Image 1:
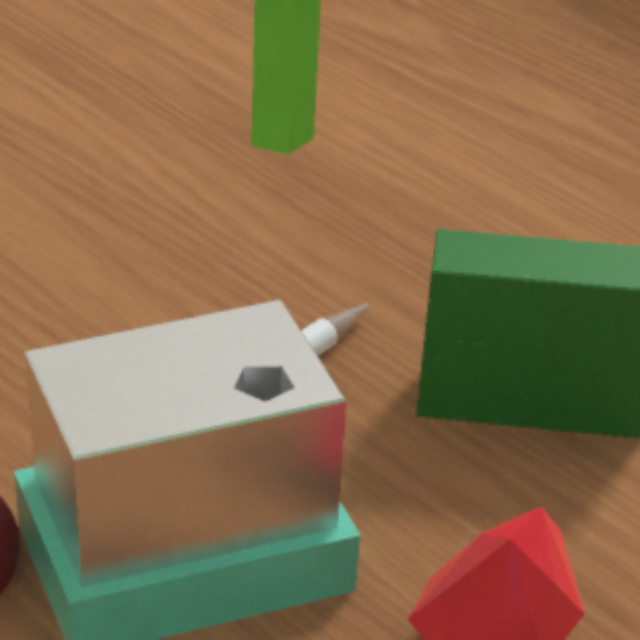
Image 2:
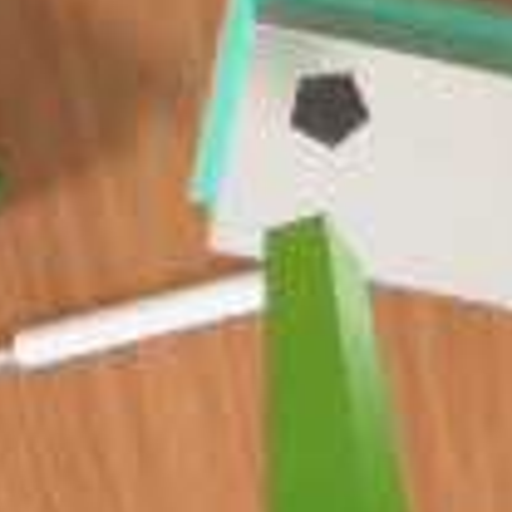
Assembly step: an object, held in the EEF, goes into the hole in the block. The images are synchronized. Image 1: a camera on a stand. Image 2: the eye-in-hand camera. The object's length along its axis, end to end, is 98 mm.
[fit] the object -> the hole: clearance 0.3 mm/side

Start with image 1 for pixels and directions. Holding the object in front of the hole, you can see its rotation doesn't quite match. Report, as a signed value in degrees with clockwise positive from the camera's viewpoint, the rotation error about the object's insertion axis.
-11 degrees
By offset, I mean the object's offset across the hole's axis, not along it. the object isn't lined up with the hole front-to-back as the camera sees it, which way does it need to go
forward, toward the camera
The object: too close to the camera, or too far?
Too far
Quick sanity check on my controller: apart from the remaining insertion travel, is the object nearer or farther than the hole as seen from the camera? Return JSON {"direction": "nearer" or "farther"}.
{"direction": "farther"}
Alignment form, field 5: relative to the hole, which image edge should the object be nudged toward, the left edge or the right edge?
Left edge
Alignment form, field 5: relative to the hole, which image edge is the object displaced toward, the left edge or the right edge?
Right edge
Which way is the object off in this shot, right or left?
It's off to the right.
